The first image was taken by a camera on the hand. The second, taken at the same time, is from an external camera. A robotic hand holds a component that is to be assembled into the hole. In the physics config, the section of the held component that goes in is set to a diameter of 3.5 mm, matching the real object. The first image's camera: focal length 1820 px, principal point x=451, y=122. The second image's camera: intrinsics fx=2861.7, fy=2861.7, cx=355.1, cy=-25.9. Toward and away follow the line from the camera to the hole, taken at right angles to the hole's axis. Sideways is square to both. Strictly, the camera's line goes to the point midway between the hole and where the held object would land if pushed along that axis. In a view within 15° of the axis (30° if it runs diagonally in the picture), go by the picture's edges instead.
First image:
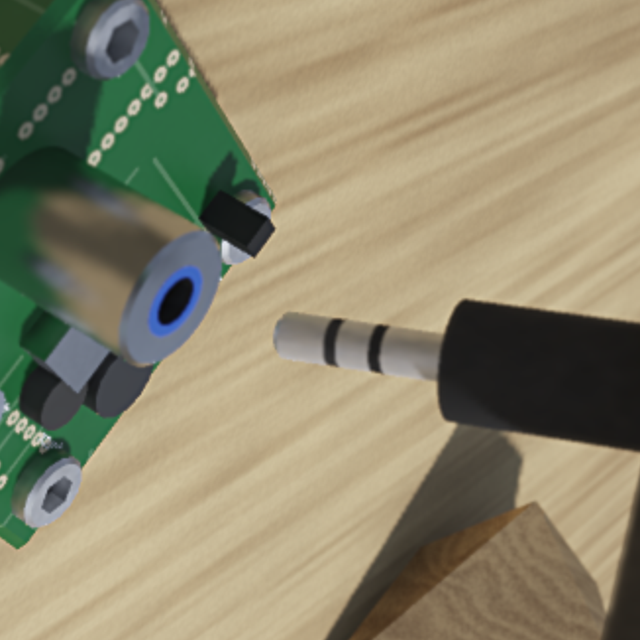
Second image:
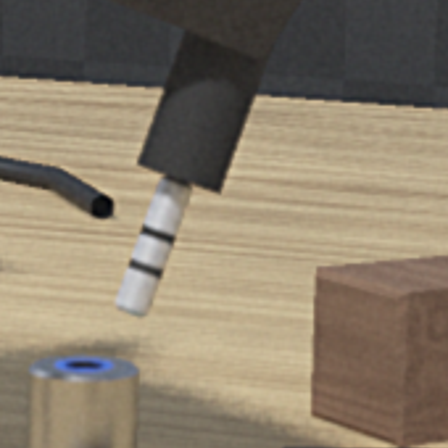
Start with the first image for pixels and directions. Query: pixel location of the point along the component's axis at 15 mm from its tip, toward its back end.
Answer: x=470, y=362

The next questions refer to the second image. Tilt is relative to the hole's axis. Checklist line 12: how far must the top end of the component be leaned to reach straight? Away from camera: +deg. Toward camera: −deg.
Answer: -9.3°

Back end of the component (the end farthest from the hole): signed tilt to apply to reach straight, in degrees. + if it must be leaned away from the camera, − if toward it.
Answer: -9.3°

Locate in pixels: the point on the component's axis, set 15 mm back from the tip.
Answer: x=181, y=169

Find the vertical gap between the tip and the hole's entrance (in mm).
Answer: 6.0

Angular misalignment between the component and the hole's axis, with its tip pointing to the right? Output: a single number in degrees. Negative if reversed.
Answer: -18.3

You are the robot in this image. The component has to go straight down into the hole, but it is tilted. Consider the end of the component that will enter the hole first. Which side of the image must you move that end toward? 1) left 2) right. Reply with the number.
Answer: 2

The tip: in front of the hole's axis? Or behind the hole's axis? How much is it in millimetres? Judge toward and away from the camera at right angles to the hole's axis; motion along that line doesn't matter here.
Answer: 3.7 mm in front

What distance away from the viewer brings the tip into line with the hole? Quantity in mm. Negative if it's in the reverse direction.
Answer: +3.7

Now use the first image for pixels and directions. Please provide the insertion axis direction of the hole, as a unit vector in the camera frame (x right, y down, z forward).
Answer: [-0.81, -0.41, 0.42]

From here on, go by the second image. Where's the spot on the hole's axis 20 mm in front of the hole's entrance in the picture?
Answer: x=89, y=166

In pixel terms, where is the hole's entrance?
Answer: x=84, y=365

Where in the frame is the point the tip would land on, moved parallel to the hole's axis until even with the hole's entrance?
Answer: x=127, y=374

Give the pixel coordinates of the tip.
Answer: x=129, y=313

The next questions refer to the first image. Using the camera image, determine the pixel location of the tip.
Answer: x=279, y=333

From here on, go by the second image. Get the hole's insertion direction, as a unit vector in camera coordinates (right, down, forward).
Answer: [-0.04, 1.00, 0.07]

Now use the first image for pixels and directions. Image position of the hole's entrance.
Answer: x=175, y=301

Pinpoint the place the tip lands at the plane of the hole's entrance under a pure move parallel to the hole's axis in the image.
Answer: x=218, y=297

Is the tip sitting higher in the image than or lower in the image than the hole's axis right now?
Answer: higher

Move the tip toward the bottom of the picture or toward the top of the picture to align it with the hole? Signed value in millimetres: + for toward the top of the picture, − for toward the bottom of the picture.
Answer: -1.9
